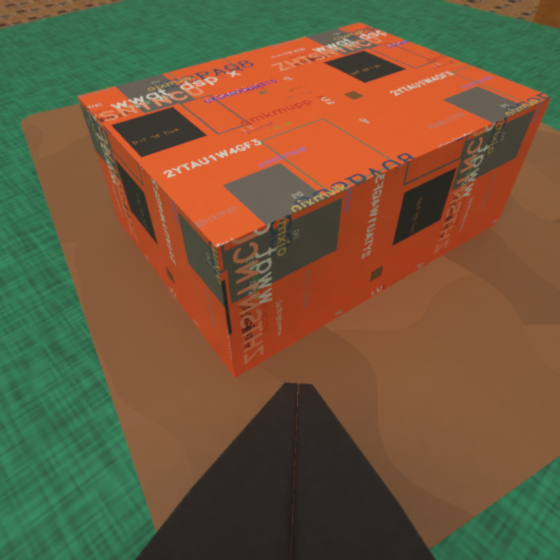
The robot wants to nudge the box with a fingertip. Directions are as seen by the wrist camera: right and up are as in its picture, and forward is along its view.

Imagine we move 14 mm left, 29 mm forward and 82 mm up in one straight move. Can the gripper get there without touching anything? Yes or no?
No
